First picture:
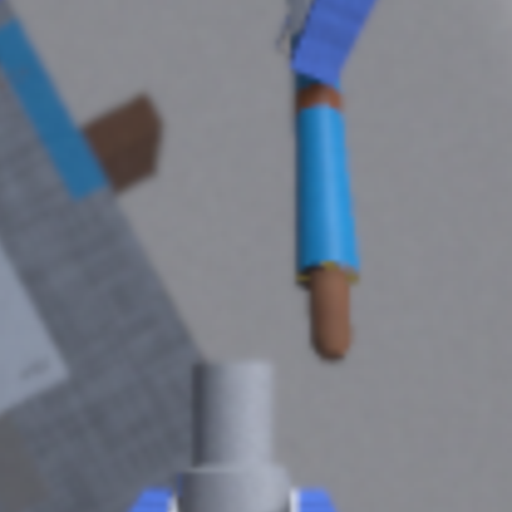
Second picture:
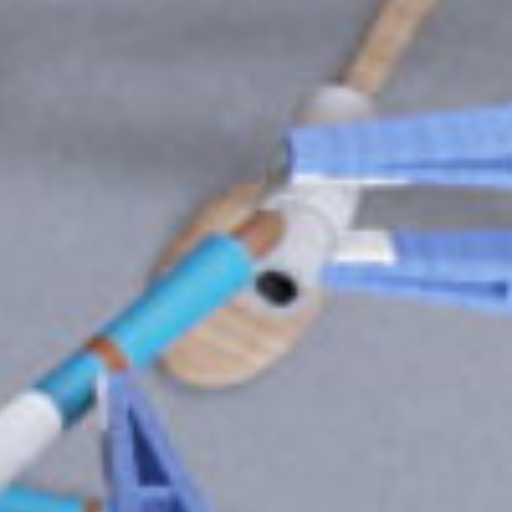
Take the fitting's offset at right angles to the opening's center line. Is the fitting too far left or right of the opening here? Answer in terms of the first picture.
right
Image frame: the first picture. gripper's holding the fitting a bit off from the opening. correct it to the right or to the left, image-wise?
to the left
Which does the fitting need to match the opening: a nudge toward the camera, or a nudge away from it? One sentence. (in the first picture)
It needs a nudge toward the camera.
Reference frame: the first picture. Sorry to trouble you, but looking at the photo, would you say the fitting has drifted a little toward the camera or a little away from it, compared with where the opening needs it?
away
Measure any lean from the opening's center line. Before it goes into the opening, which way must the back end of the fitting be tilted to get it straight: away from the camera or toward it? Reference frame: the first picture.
The back end must be tilted 21.7° toward the camera.
